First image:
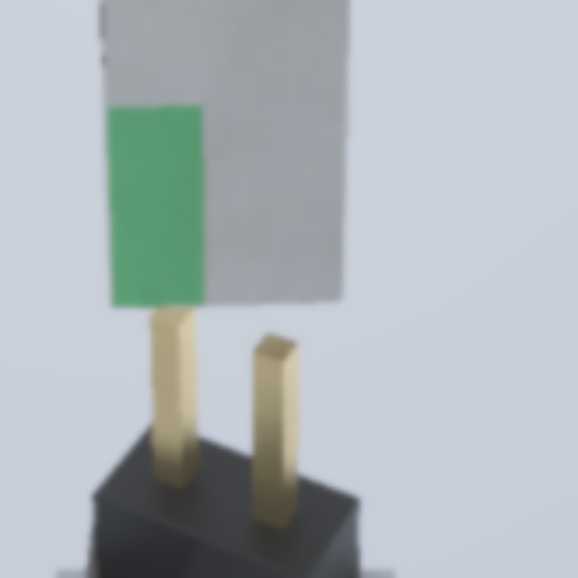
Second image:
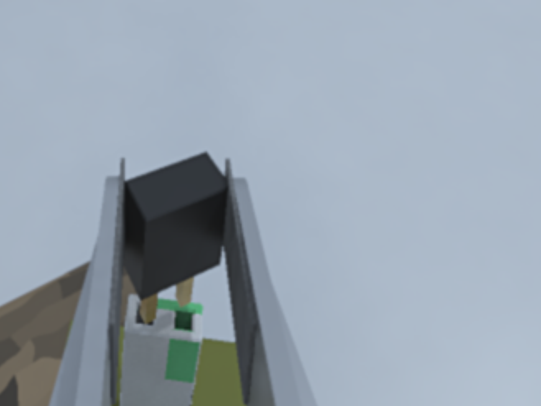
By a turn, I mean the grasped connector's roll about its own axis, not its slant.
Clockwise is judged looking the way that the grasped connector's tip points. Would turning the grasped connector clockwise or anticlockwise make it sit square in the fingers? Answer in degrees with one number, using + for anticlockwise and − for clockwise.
-26
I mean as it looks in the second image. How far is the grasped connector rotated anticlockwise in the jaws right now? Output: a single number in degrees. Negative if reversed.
26
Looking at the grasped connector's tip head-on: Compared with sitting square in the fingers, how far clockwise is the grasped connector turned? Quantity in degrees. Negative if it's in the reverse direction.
26
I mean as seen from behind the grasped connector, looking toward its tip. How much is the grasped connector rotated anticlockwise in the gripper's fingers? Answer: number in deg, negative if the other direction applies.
26
